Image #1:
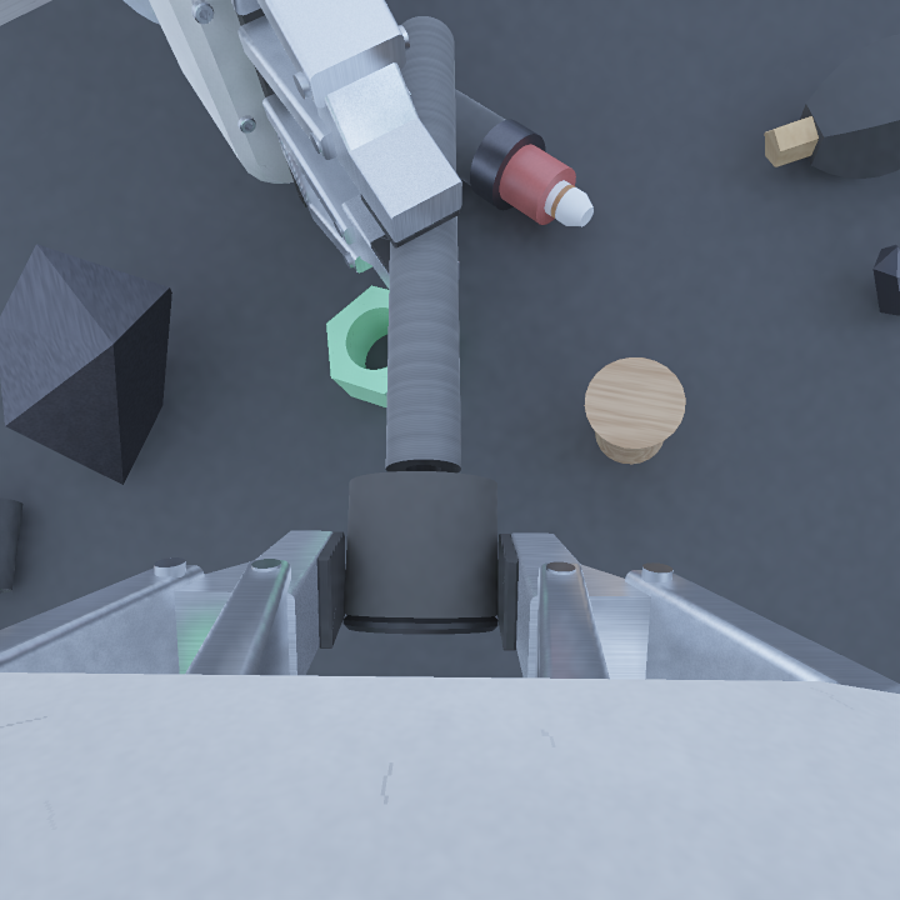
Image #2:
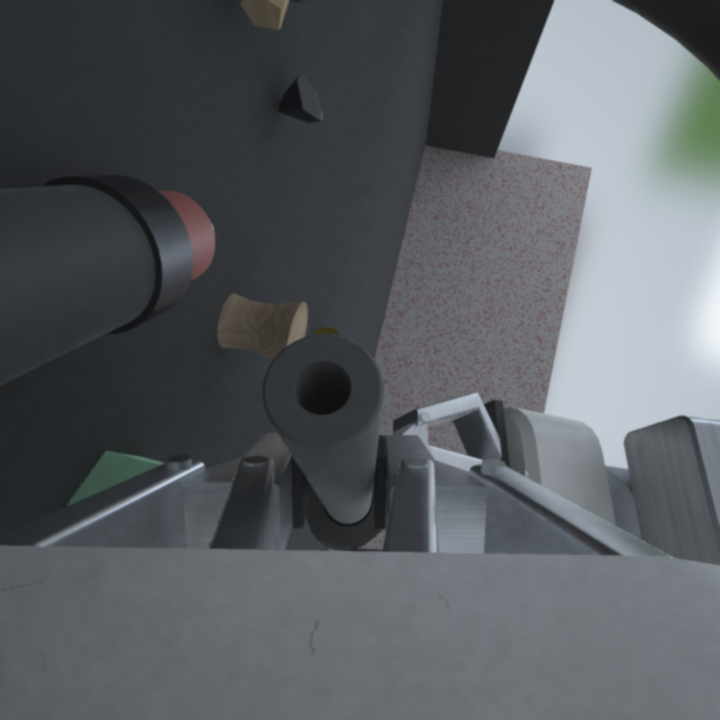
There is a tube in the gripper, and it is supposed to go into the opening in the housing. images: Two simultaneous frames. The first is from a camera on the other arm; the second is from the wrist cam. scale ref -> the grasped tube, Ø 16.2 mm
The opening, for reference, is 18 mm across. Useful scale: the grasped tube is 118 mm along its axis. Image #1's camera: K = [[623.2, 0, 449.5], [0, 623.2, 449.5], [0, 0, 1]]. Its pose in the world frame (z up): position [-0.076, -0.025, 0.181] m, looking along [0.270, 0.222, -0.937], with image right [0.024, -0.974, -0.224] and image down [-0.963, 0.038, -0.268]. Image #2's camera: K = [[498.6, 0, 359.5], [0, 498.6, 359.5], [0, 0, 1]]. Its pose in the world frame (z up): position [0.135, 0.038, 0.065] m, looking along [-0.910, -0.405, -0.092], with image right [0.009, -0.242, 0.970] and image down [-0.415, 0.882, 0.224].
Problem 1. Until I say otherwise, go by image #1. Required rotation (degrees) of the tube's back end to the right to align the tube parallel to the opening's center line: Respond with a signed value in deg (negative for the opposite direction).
+1
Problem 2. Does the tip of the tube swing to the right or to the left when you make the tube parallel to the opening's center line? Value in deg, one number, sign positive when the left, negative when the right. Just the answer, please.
+1
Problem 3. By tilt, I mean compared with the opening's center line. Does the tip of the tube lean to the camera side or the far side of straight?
It leans to the camera side, by 4°.
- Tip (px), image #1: (423, 469)
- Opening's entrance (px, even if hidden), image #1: (424, 484)
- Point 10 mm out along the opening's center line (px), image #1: (424, 438)
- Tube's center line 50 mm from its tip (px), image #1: (423, 265)
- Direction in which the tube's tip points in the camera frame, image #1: [0.01, 0.96, -0.28]
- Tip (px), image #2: (348, 499)
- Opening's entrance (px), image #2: (347, 500)
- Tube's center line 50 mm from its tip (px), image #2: (342, 475)
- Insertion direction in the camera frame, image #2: [-0.07, 0.40, 0.91]
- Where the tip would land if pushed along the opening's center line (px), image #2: (347, 500)
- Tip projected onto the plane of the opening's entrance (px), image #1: (423, 484)
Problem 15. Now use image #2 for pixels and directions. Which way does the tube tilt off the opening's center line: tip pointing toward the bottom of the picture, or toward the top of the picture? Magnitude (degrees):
Up, 1°
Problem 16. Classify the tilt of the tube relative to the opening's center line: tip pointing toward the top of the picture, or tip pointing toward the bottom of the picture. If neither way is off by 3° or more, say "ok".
ok
